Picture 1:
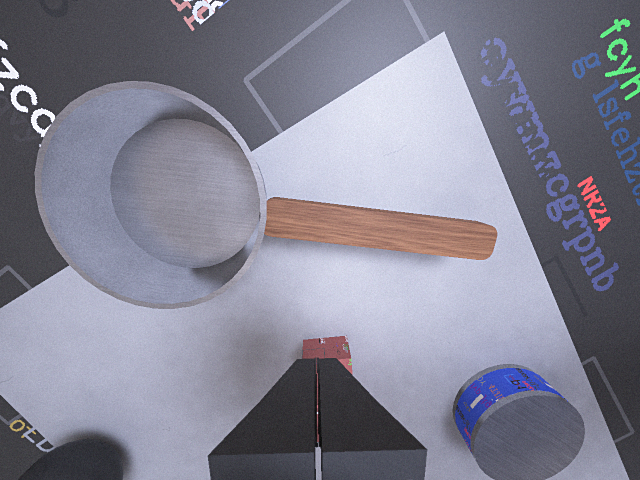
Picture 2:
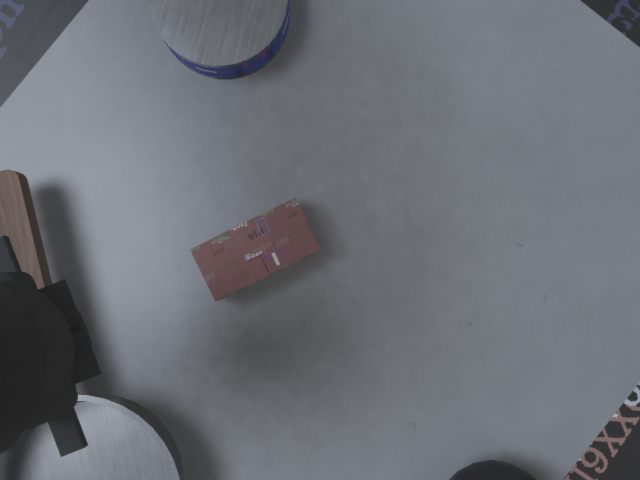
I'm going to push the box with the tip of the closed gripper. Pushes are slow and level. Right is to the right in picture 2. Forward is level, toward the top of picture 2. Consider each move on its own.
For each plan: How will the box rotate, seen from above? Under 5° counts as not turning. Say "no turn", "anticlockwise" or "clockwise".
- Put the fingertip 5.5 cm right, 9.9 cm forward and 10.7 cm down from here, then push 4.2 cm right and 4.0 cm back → clockwise
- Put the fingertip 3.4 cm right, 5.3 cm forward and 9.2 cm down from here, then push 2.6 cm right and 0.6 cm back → anticlockwise
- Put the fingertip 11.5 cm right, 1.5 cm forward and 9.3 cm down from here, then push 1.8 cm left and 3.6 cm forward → anticlockwise
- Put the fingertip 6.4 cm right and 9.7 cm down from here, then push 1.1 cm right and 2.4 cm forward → clockwise
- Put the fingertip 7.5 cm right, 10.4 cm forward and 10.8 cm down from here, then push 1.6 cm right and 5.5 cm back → clockwise
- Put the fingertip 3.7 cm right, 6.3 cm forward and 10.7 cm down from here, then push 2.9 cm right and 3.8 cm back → anticlockwise
